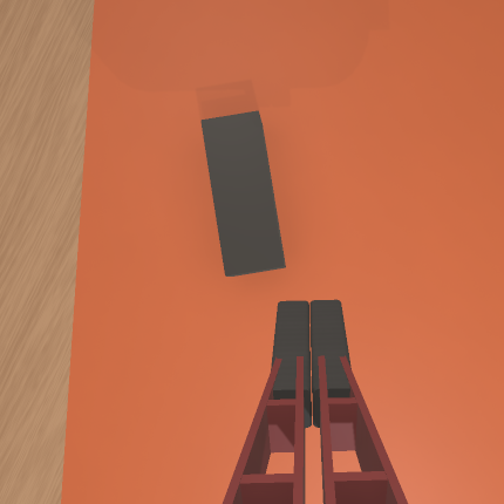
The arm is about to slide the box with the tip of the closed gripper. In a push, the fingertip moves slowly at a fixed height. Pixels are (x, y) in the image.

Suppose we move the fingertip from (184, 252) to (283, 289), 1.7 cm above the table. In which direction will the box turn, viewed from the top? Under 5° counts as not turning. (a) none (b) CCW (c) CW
b
